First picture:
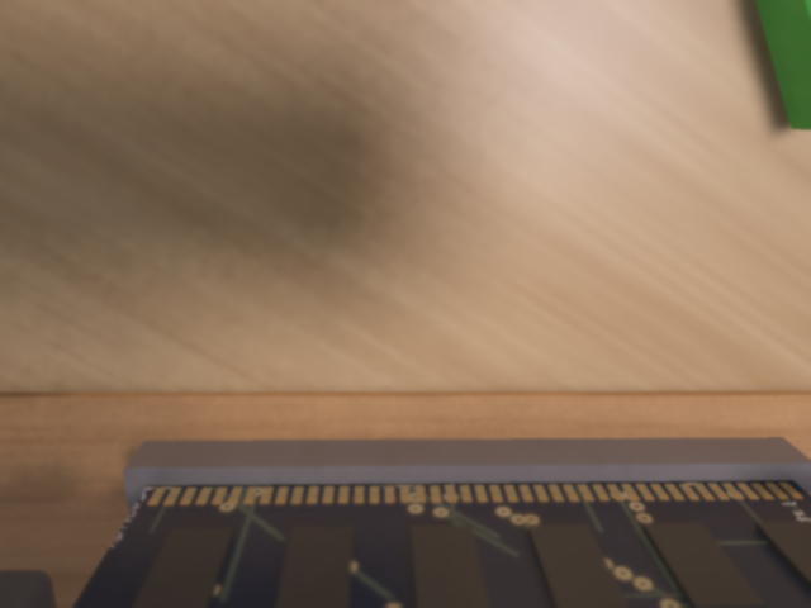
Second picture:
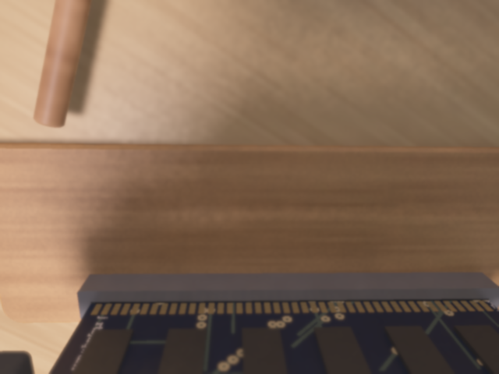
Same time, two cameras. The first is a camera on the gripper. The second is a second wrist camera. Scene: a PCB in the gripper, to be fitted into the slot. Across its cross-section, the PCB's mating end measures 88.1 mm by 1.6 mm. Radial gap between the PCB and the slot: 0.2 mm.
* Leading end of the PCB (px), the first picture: (477, 488)
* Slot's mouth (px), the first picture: (477, 488)
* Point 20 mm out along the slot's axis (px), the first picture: (505, 600)
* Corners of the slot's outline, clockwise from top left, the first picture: (159, 485), (781, 480), (779, 492), (161, 497)
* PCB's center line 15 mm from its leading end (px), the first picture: (497, 567)
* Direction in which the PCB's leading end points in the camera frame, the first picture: [-0.04, -0.30, 0.95]
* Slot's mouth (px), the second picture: (293, 303)
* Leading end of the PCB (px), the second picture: (293, 304)
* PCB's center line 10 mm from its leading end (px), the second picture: (301, 335)
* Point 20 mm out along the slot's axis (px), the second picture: (311, 373)
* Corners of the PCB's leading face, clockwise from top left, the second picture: (100, 303), (479, 299), (477, 306), (101, 309)
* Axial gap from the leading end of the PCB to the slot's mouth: 0.0 cm
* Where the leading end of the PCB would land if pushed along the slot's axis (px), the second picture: (293, 304)
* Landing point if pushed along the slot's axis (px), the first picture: (477, 488)
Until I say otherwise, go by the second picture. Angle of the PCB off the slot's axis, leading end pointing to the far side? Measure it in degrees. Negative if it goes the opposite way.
0
